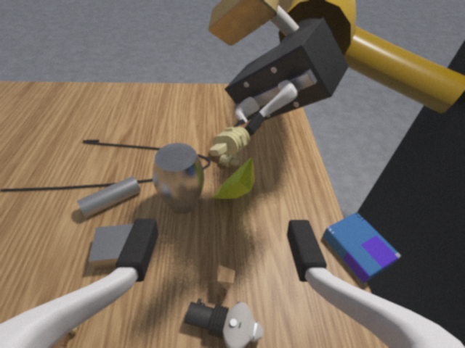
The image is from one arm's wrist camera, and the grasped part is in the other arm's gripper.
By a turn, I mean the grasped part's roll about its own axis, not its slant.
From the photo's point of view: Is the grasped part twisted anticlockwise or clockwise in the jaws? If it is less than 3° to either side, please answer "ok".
clockwise
